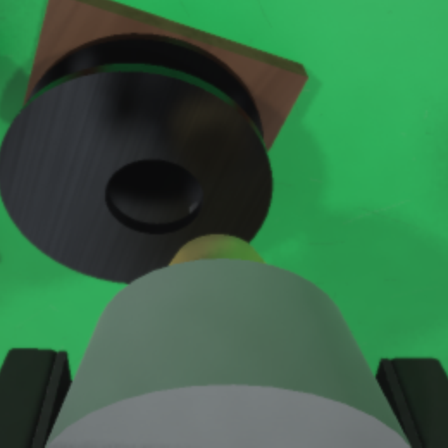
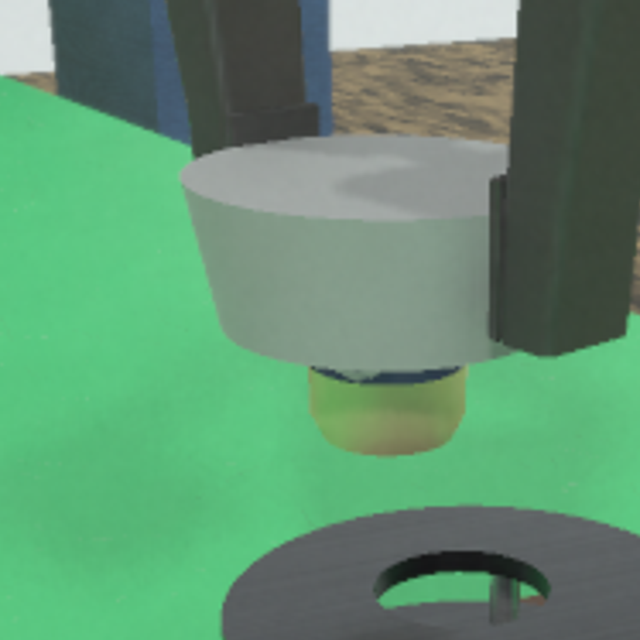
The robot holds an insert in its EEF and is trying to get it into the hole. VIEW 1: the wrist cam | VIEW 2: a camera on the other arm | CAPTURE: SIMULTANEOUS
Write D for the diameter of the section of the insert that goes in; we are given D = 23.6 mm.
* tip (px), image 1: [217, 265]
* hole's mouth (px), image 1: [154, 198]
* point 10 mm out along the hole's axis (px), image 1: [150, 228]
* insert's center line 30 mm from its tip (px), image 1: [223, 421]
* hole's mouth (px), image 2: [462, 587]
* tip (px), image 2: [388, 432]
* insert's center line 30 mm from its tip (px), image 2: [385, 239]
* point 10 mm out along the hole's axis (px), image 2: [462, 527]
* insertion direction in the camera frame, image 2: [-0.03, 0.91, 0.41]
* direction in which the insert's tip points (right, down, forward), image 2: [-0.03, 0.91, 0.41]
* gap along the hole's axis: 21 mm
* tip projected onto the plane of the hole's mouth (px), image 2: [390, 554]
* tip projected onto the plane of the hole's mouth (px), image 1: [214, 199]

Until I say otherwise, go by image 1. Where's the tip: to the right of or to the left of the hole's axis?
right

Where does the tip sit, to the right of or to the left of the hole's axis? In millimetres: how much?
right, 16 mm
